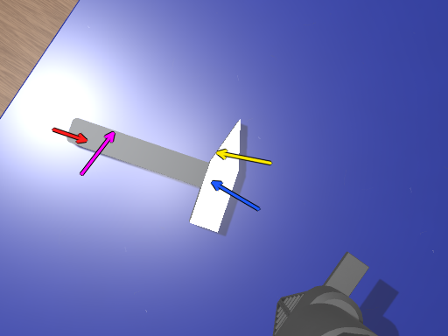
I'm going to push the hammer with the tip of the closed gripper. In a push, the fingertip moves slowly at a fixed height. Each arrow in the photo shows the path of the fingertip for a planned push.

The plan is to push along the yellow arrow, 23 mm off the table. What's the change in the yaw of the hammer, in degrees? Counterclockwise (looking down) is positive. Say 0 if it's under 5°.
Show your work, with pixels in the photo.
The push goes from (270, 163) to (218, 152).
In the photo, it goes mostly left.
The center of mass is at (211, 181).
The push's line passes above the center of mass.
Pushing left, above the center of mass, turns it counterclockwise.
Answer: 24
